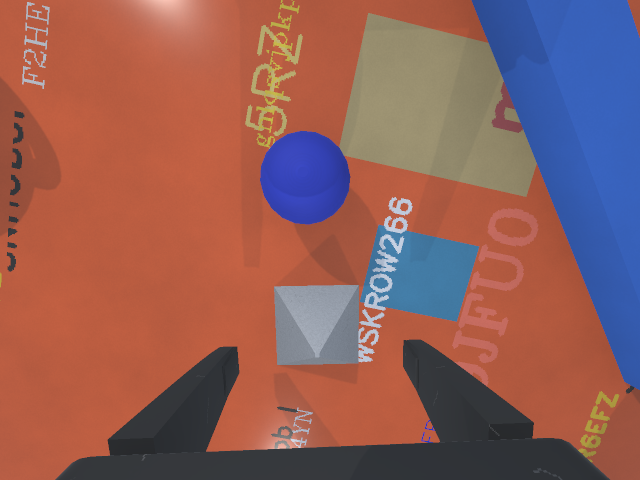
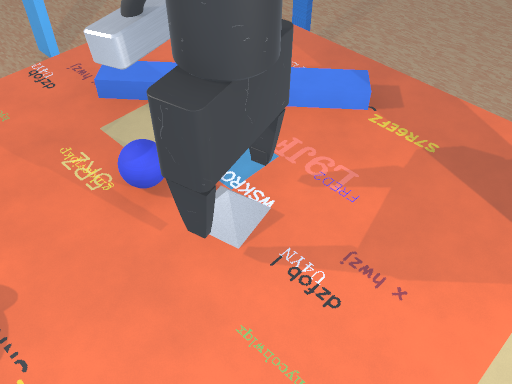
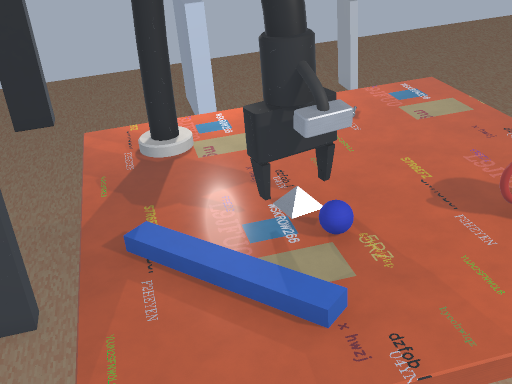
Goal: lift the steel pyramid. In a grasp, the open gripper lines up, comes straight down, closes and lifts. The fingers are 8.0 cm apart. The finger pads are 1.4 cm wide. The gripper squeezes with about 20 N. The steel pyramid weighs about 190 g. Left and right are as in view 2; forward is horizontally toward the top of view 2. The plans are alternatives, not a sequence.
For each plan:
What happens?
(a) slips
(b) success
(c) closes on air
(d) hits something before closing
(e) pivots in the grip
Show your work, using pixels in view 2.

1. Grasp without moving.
Open fingertips: [202, 227] and [258, 163]
Their height above the table: 2.5 cm
Way in: clear.
The fingers overlap it by 0.3 cm from their tips.
They meet a corner or a slope.
That's too steep for friction to hold.
Answer: a

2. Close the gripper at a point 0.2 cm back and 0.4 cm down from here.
Open fingertips: [202, 233] and [257, 168]
Their height above the table: 2.0 cm
Way in: clear.
The fingers overlap it by 0.8 cm from their tips.
They meet a corner or a slope.
That's too steep for friction to hold.
Answer: a
